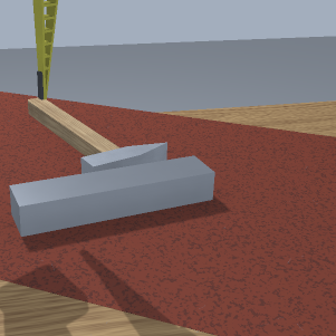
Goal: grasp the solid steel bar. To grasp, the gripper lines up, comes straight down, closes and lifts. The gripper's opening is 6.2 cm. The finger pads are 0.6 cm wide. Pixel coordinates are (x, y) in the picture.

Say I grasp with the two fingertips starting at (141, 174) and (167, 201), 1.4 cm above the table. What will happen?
It swings in the fingers, since they grip too far from its center of mass.
